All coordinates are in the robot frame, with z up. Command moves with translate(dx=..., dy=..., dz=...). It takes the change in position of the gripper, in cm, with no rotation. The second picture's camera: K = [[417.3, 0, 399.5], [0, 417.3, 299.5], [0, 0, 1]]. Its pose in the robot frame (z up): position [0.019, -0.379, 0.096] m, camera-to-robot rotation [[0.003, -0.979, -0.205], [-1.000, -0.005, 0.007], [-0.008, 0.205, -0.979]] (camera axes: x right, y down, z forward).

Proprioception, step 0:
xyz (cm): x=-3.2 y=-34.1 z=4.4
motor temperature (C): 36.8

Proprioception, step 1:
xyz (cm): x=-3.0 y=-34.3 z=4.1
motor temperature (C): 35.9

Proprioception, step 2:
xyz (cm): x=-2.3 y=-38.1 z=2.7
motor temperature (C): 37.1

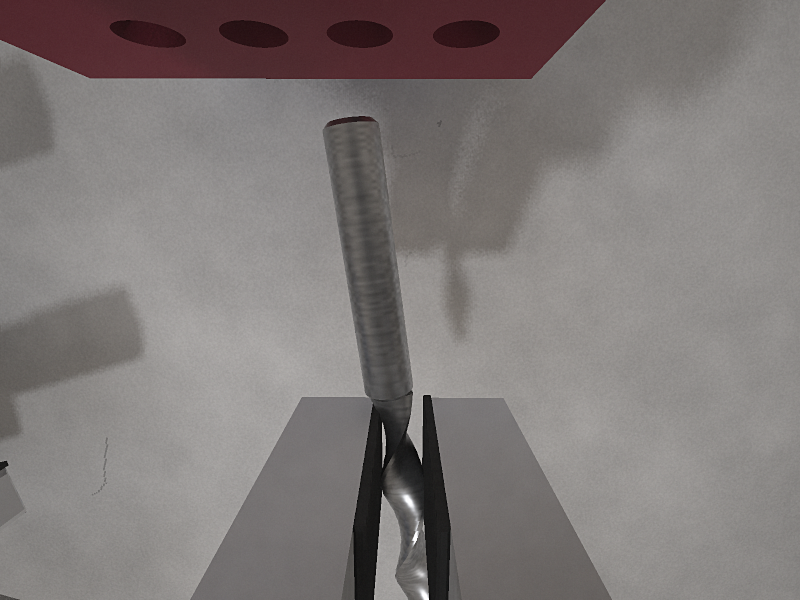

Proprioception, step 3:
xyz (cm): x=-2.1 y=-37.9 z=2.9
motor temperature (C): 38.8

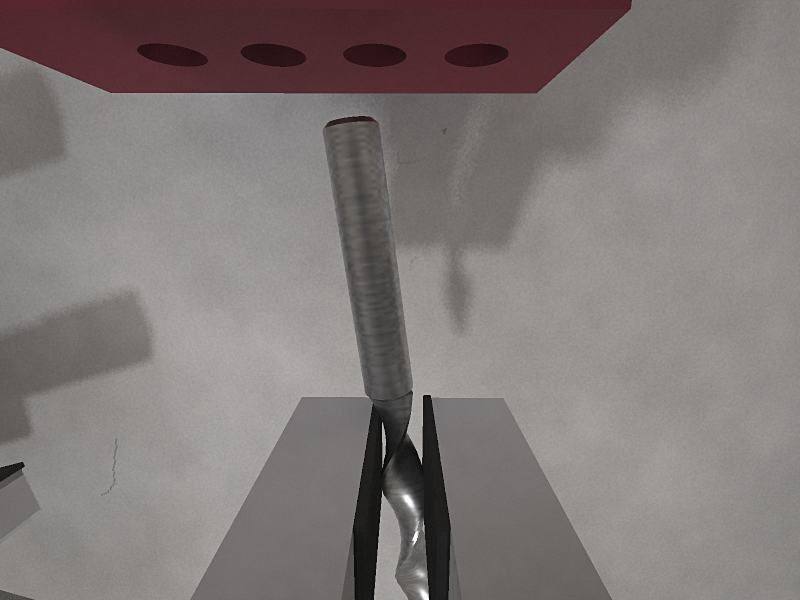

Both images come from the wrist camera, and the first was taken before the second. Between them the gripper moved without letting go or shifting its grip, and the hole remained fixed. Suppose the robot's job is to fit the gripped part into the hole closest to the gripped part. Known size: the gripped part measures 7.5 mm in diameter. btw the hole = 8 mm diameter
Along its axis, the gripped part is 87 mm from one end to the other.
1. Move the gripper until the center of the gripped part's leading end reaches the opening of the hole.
translate(dx=0.8, dy=-0.3, dz=0.0)
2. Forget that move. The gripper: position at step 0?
x=-3.2 y=-34.1 z=4.4
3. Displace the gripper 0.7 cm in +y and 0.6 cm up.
translate(dx=0.0, dy=0.7, dz=0.6)
